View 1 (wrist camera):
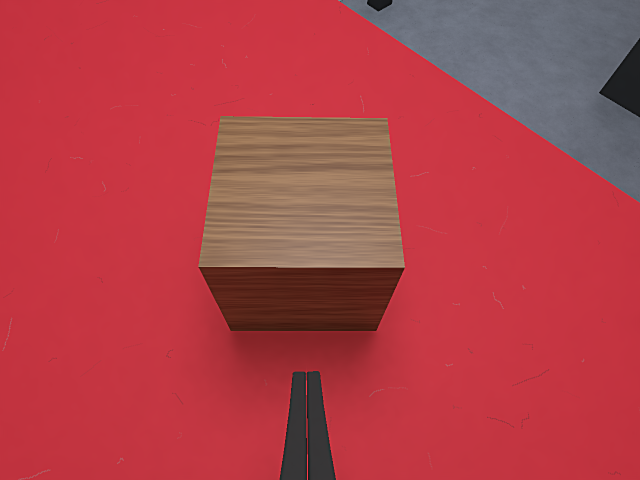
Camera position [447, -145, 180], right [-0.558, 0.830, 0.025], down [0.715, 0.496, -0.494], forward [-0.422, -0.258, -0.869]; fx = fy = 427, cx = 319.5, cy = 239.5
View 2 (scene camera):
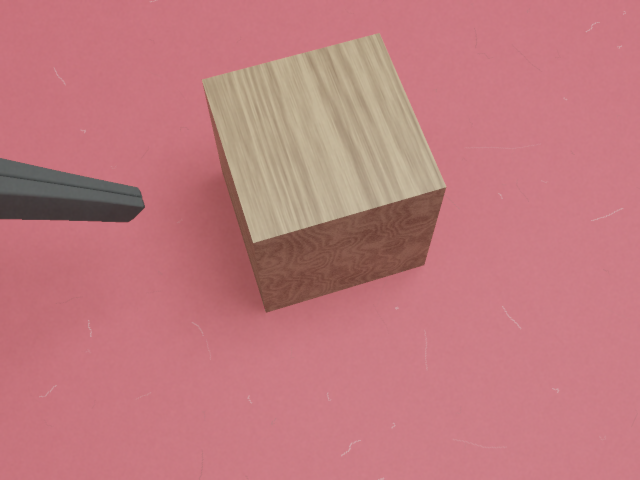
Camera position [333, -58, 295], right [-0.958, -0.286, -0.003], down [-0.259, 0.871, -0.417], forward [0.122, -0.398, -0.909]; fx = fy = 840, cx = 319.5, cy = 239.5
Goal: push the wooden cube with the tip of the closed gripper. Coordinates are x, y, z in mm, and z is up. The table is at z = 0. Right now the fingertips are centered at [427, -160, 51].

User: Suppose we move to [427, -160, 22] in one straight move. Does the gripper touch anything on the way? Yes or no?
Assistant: No

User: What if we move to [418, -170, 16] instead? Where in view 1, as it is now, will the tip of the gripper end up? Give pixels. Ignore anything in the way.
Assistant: [298, 367]

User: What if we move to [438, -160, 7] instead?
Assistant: [289, 433]
